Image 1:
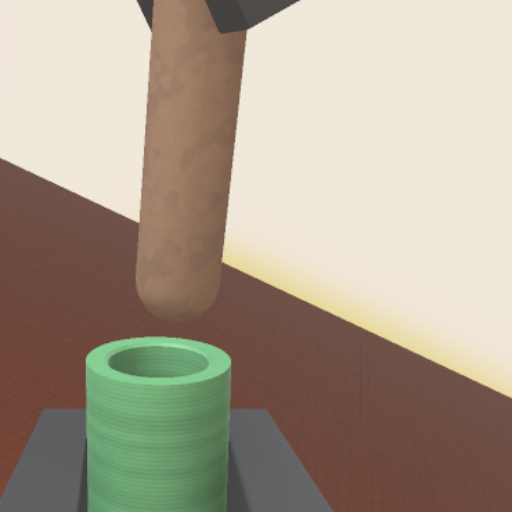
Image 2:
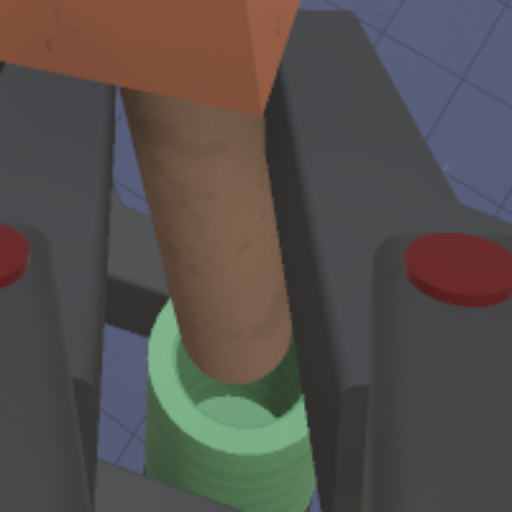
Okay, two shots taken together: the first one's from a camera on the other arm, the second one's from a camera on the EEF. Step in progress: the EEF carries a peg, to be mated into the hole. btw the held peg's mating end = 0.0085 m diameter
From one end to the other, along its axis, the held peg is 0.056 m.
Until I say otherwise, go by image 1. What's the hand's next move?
Swing the peg's rear end 4° to the left and 8° away from the viewer, pivoting on its tip. Move the peg 1.6 mm to the left. Then slide it straight in.
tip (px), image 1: (174, 318)
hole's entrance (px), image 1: (158, 359)
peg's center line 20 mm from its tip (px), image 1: (191, 124)
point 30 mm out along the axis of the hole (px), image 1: (161, 62)
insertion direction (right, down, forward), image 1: [0.00, 0.97, 0.24]
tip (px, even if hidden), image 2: (240, 349)
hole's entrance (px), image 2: (243, 358)
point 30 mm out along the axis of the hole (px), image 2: (270, 139)
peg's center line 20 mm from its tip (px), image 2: (213, 209)
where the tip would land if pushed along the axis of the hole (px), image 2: (237, 376)
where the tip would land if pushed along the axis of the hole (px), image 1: (173, 358)
